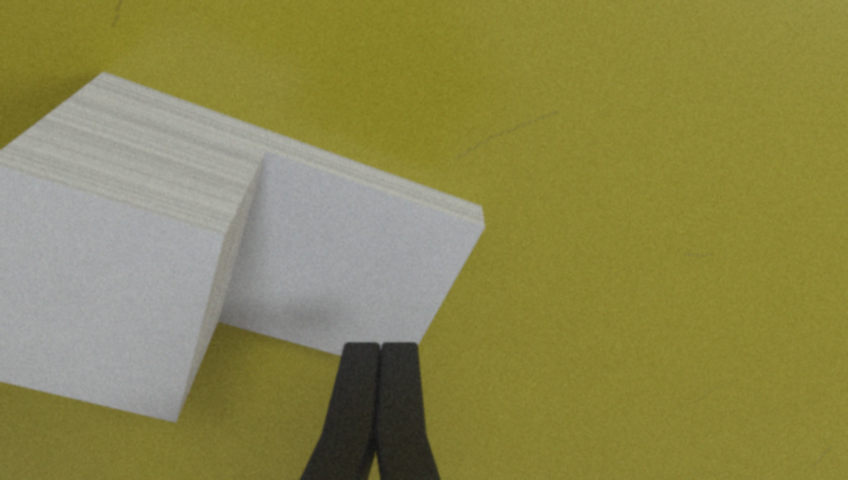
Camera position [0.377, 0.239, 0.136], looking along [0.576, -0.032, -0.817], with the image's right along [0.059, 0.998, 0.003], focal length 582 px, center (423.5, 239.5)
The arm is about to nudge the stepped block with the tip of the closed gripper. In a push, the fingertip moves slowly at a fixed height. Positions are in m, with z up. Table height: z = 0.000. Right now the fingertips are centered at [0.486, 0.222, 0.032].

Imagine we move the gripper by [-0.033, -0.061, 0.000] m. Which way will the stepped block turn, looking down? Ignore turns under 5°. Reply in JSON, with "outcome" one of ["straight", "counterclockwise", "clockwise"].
{"outcome": "straight"}

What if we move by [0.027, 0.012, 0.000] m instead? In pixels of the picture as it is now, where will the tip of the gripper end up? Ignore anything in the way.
[432, 423]
